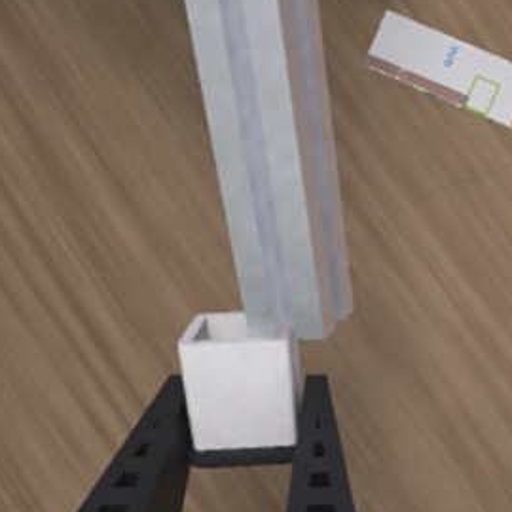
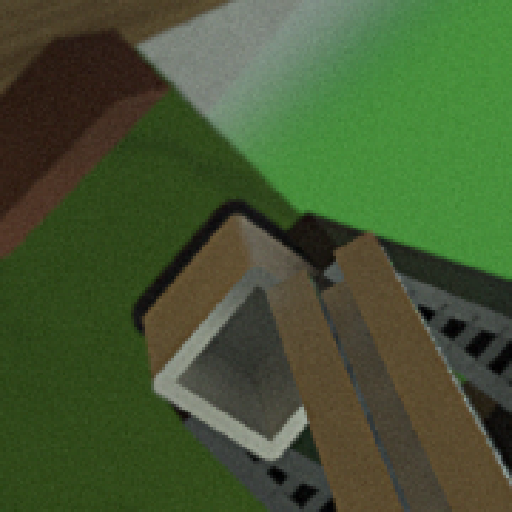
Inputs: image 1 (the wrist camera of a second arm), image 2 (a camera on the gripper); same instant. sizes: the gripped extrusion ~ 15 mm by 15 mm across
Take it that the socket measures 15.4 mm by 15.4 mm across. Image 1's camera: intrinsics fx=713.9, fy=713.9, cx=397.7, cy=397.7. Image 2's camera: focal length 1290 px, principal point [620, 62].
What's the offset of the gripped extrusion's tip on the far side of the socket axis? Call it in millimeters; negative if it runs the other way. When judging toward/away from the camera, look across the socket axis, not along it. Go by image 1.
-4.5
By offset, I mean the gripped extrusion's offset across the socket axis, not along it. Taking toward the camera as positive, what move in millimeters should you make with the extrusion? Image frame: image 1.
-4.5 mm
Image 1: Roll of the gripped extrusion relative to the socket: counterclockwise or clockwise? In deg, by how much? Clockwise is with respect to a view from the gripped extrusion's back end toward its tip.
clockwise, 21 degrees
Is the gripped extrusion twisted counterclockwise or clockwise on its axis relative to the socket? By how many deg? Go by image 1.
clockwise, 21 degrees
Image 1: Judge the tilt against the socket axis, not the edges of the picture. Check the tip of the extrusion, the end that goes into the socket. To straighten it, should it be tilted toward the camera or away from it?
Toward the camera
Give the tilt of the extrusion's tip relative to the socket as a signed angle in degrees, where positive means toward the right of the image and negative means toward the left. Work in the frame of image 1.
+4°
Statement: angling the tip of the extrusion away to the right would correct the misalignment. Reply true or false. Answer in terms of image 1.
false
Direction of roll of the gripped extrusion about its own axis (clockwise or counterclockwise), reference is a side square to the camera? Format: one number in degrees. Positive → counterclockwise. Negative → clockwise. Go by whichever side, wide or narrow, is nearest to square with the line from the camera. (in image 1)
-27
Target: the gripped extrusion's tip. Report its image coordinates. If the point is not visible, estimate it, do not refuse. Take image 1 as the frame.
[303, 323]
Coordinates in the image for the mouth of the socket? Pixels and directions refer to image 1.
[239, 326]
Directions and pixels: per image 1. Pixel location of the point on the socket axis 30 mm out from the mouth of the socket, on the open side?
[219, 162]
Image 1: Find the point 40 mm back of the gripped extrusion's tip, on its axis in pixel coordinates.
[268, 93]
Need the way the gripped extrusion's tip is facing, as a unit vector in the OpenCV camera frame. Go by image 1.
[0.08, 0.89, 0.45]
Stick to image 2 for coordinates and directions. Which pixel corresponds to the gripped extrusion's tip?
[346, 304]
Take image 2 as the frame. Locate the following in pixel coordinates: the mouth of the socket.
[264, 365]
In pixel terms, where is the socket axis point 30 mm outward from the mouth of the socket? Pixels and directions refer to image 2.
[303, 480]
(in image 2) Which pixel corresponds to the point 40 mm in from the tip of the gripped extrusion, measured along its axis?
[423, 478]
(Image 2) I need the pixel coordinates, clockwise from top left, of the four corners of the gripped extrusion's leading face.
[265, 291], [371, 229], [422, 317], [321, 377]
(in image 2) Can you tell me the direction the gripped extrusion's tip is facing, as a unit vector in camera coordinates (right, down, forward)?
[-0.38, -0.28, 0.88]
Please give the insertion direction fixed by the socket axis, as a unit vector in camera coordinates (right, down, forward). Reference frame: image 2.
[-0.39, -0.20, 0.90]
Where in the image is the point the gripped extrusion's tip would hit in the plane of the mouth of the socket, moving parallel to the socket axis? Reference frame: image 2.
[344, 301]
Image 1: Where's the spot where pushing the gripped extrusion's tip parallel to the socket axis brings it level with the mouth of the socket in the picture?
[303, 327]
